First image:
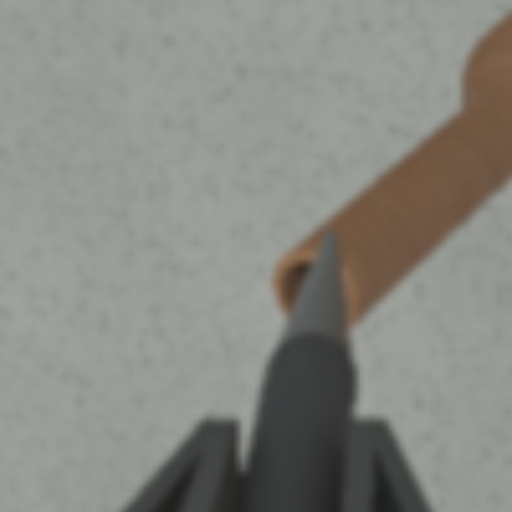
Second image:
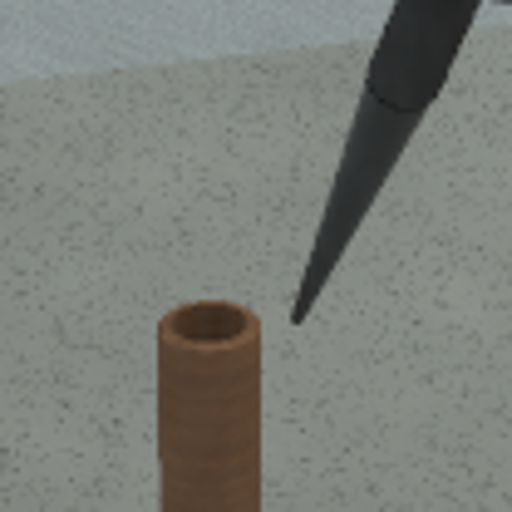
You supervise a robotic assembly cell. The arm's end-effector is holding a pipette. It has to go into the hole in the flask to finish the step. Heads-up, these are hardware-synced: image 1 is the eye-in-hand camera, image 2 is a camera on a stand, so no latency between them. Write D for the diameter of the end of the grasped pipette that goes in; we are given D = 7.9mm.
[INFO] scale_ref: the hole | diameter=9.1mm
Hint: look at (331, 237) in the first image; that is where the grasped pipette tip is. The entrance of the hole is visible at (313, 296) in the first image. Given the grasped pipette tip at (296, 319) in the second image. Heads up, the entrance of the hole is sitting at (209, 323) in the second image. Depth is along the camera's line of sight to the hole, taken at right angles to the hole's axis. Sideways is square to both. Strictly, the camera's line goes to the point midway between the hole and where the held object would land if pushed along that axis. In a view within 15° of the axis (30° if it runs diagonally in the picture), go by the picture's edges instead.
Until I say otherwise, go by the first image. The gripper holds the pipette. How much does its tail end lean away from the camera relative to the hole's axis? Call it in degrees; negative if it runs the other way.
-29.4
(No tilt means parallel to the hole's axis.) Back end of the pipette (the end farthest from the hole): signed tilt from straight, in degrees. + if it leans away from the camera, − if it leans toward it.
-29.4°
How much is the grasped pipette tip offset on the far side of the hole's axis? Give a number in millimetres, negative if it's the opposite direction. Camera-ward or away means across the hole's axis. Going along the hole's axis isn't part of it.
-10.6
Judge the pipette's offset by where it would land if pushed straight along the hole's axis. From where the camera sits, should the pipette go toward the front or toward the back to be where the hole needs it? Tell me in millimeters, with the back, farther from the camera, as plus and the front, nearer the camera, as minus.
+10.6 mm
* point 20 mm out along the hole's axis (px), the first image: (223, 376)
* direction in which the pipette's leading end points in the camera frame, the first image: [0.02, -0.30, 0.95]
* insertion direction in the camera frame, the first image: [0.48, -0.46, 0.74]
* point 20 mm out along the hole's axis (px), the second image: (209, 175)
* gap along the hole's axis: 3.1 mm
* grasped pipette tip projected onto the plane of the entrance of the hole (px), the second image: (296, 342)
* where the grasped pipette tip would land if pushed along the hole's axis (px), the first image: (344, 226)
